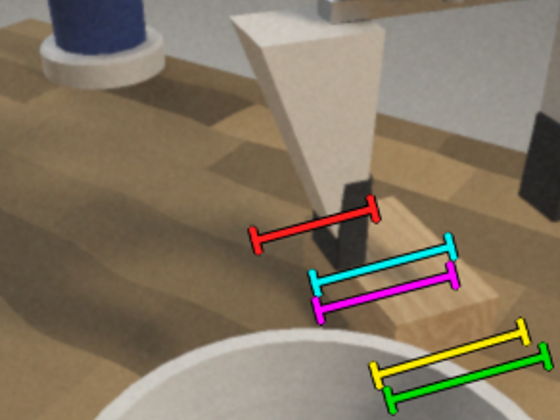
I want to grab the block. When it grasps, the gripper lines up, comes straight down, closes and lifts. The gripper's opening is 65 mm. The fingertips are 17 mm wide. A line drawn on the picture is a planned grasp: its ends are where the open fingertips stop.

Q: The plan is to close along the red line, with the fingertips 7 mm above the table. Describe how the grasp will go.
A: The fingers miss it, and close on air.
